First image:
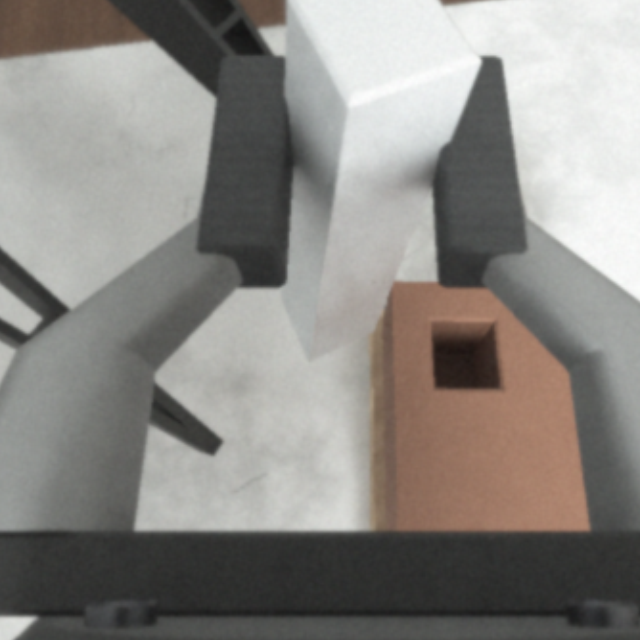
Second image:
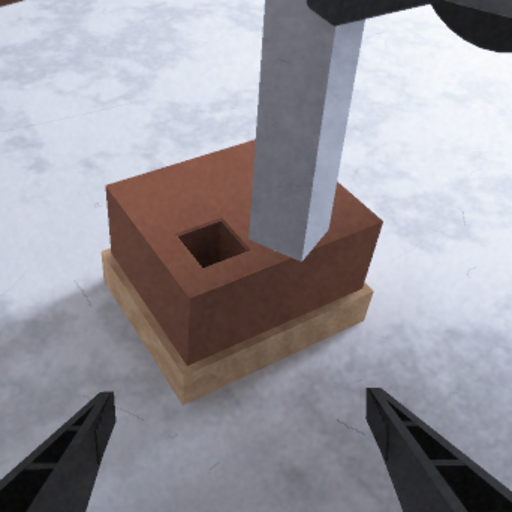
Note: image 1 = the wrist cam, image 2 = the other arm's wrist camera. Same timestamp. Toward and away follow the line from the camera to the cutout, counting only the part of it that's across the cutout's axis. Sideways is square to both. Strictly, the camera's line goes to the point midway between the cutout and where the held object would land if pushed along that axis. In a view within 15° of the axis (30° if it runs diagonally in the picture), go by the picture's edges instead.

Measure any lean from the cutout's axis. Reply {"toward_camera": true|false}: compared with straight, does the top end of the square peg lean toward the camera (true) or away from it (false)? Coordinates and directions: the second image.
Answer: {"toward_camera": false}

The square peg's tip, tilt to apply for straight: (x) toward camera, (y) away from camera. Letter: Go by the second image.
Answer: y

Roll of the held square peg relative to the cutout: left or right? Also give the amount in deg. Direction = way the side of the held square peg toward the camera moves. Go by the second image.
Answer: 26° right

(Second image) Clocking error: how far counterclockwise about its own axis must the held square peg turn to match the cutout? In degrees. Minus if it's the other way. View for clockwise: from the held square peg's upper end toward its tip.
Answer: -26

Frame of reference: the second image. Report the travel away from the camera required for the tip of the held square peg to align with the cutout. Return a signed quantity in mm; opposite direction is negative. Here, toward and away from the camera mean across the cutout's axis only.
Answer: 26.8

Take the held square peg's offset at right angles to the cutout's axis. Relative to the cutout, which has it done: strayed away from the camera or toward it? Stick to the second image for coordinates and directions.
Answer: toward

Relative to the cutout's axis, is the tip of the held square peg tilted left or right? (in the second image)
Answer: Right

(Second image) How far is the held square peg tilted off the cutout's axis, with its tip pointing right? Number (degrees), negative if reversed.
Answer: 2

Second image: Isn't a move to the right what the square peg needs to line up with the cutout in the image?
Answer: No

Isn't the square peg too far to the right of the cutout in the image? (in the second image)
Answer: Yes

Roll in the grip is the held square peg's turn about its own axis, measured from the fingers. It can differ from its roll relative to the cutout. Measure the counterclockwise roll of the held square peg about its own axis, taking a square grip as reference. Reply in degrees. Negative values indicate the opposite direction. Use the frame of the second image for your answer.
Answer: 26
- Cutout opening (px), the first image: [465, 353]
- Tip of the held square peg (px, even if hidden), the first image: [326, 314]
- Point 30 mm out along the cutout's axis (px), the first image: [490, 315]
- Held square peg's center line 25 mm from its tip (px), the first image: [335, 270]
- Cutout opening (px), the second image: [212, 242]
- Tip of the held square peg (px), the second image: [288, 236]
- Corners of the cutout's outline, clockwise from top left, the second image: [177, 234], [221, 219], [247, 249], [203, 266]
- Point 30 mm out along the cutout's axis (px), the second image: [217, 162]
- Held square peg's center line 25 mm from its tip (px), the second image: [299, 149]
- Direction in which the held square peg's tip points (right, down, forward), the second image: [0.00, 0.74, 0.68]
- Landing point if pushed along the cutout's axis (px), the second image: [274, 314]
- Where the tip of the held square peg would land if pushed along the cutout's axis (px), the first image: [325, 352]

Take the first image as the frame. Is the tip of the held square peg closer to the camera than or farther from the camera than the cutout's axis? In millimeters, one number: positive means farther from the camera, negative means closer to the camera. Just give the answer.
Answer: -12.4

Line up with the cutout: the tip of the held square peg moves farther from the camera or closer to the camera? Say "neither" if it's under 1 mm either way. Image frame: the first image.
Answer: Farther
